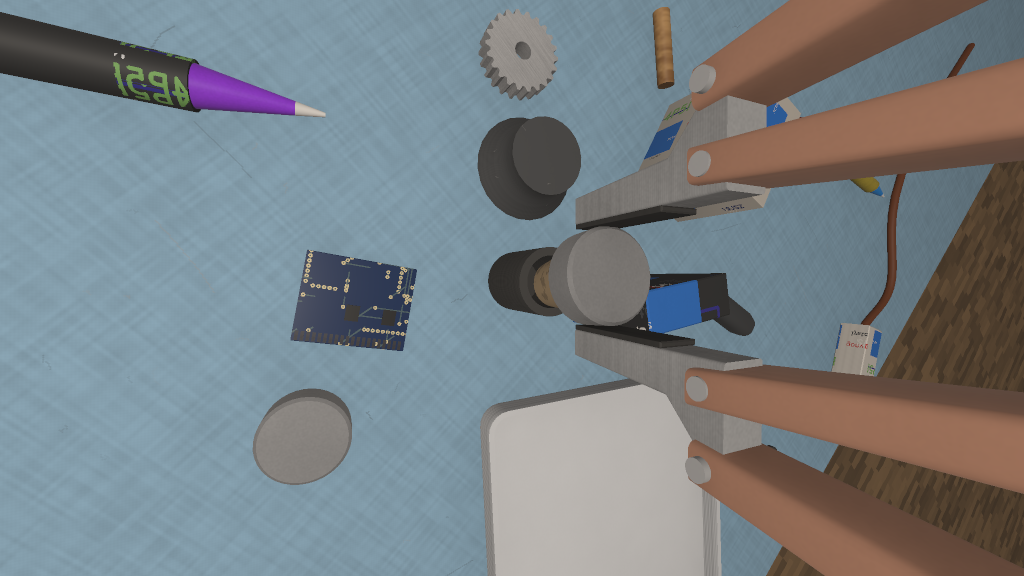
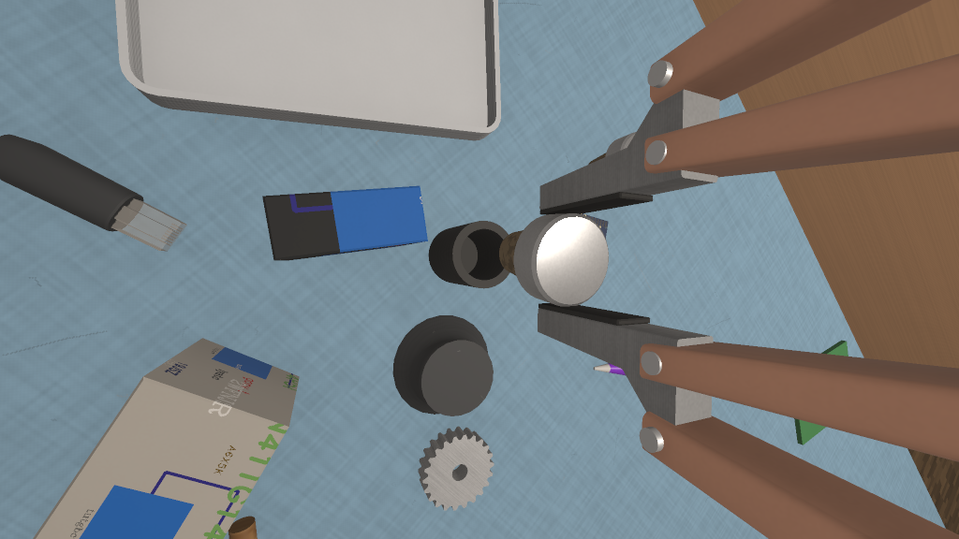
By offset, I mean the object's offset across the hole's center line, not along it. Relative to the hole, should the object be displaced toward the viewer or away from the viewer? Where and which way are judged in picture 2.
Toward the viewer
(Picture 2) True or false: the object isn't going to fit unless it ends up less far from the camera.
True
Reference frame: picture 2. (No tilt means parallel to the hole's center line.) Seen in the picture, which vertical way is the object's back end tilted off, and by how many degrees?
Down, 5°
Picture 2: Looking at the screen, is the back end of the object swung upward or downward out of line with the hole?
downward
